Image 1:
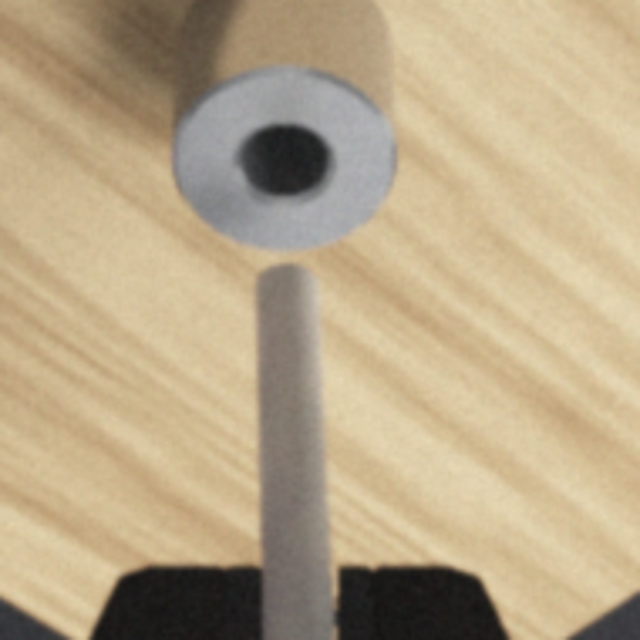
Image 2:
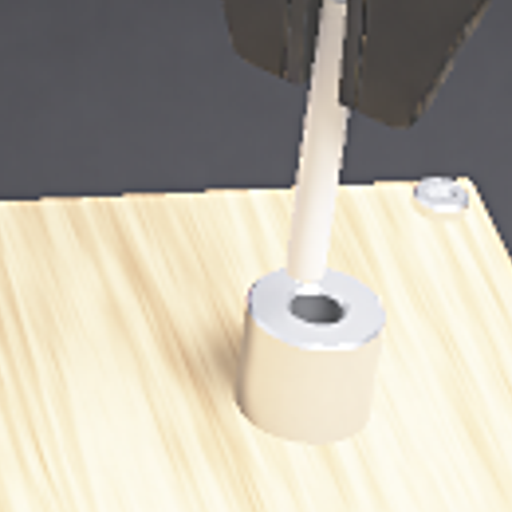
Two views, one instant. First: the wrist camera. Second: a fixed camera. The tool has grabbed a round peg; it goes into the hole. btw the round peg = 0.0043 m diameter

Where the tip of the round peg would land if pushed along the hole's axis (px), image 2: [296, 324]
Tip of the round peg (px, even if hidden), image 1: [286, 282]
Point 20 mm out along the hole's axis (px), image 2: [338, 153]
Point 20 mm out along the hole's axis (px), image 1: [283, 363]
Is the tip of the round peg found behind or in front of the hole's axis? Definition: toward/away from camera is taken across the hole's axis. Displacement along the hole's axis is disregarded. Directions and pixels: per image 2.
In front
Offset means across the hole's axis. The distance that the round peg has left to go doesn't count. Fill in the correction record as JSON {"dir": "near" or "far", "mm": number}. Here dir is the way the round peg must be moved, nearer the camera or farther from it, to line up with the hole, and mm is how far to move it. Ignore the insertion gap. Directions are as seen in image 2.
{"dir": "far", "mm": 4.0}
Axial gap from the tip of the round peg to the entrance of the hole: 6.8 mm
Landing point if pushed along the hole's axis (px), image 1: [286, 218]
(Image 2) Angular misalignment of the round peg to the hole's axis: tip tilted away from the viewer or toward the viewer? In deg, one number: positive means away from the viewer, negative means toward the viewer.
3
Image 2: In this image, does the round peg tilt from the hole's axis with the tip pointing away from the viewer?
Yes
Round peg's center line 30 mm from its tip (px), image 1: [298, 628]
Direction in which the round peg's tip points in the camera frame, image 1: [-0.03, -0.77, 0.63]
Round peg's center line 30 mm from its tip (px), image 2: [336, 49]
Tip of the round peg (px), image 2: [304, 273]
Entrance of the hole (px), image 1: [284, 165]
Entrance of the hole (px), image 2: [316, 305]
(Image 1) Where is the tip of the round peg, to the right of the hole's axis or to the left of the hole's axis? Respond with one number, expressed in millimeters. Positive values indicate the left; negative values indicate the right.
-0.2
